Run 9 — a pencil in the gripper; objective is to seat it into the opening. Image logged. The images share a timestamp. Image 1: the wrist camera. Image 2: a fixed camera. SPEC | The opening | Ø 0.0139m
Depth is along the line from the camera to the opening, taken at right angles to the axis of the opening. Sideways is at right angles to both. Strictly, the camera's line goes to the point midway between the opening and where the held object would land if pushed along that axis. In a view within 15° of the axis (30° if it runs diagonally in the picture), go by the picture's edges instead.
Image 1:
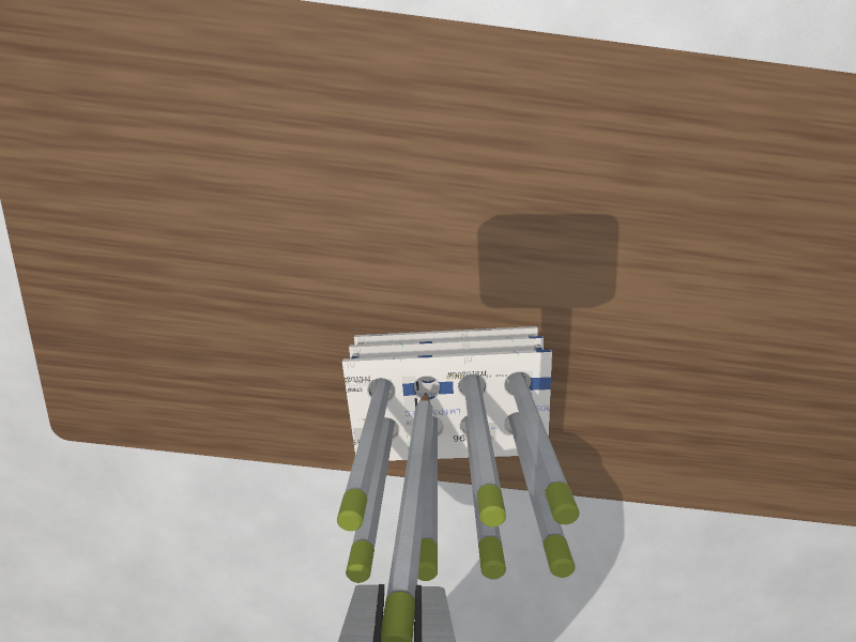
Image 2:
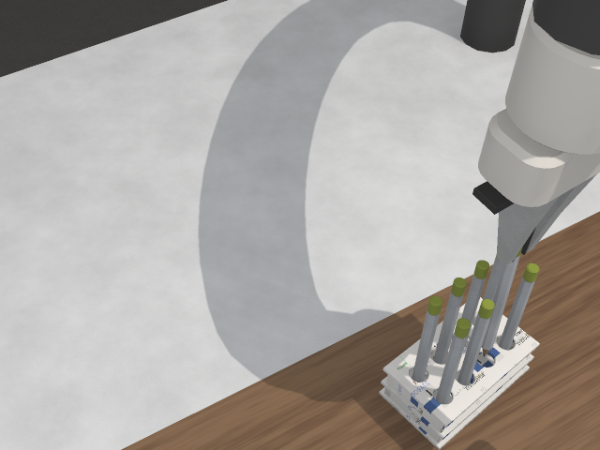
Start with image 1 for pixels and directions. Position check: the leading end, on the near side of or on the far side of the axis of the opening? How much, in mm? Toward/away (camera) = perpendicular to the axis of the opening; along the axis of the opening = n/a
3 mm to the far side

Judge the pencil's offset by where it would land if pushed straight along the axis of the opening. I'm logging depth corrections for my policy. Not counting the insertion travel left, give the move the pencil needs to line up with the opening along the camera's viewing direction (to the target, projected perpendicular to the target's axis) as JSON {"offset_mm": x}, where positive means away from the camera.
{"offset_mm": -3}

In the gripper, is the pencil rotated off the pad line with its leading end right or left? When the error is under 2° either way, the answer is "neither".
Right

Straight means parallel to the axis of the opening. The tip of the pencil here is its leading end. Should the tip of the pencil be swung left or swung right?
It should be swung left.

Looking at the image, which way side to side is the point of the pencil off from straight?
Right

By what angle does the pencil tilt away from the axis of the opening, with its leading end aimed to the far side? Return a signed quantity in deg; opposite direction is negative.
-3

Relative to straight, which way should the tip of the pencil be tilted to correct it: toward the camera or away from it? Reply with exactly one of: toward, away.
away
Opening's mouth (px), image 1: [426, 388]
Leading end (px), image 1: [425, 393]
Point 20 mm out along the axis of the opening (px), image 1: [425, 409]
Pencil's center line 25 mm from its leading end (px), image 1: [422, 422]
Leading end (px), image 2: [483, 356]
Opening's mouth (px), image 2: [485, 358]
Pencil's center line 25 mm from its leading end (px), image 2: [490, 334]
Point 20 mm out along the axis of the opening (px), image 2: [491, 343]
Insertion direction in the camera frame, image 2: [-0.01, 0.69, 0.73]
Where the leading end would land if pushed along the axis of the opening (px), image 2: [483, 356]
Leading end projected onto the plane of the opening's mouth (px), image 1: [425, 393]

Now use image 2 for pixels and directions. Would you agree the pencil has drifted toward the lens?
No

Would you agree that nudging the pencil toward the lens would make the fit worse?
No
